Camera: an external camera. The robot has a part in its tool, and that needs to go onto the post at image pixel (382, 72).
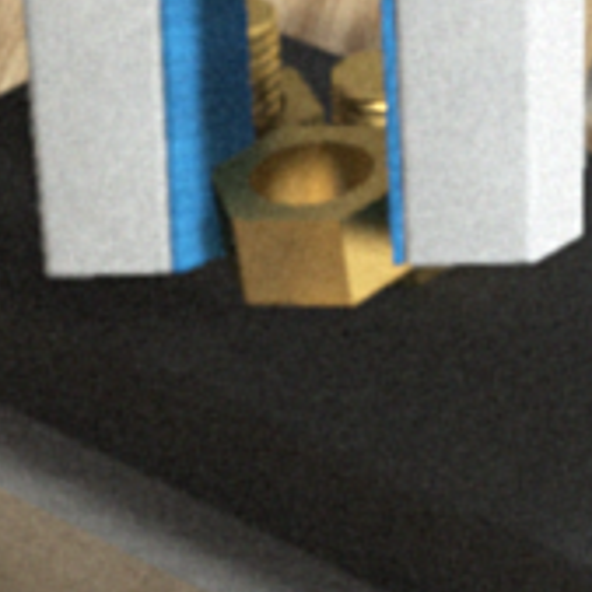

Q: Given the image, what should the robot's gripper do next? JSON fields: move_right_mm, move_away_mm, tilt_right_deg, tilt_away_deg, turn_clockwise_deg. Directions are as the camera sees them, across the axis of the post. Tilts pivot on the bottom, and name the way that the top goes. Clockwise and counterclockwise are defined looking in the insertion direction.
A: {"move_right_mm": 4.6, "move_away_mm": 28.6, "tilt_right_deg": 6, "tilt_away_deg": 0, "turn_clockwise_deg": 0}

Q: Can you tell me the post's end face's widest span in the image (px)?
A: 101 px

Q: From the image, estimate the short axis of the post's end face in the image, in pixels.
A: 47 px

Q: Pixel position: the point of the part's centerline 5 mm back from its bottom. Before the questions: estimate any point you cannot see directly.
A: (314, 195)

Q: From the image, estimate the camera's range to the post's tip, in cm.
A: 28.6 cm

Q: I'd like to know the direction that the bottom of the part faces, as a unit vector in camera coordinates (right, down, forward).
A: [0.11, 0.88, 0.45]

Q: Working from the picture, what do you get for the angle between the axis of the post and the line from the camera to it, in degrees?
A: 62°

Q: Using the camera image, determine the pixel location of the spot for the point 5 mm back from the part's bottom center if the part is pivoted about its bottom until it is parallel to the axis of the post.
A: (322, 194)
